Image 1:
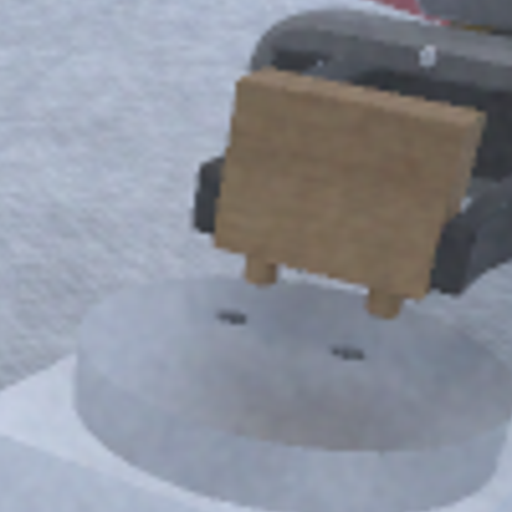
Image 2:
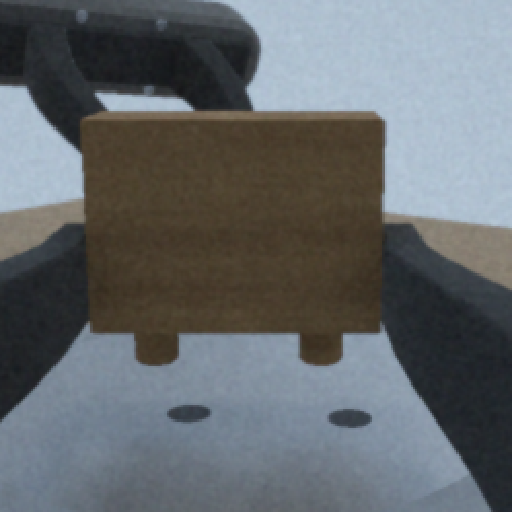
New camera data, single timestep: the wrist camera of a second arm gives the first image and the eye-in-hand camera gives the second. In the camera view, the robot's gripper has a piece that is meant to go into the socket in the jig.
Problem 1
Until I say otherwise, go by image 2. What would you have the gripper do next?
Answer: Roll the piece 4° clockwise, as seen from its rear end. Shift the piece 5.0 mm right. Then push it straight in.
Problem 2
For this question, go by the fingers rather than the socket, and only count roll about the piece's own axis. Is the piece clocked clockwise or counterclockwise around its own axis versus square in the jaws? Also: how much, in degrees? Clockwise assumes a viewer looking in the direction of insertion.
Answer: 0°
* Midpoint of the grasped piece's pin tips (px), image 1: [319, 296]
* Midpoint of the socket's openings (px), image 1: [289, 335]
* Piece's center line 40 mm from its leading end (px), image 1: [360, 98]
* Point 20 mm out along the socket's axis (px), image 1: [306, 244]
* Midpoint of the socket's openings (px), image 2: [268, 415]
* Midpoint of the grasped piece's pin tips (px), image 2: [238, 359]
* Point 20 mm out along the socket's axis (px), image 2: [268, 302]
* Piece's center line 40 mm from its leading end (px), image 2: [235, 119]
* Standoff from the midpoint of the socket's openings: 9.9 mm
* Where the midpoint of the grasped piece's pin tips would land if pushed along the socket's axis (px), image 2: [239, 415]
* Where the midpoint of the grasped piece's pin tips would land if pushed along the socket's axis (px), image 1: [310, 341]
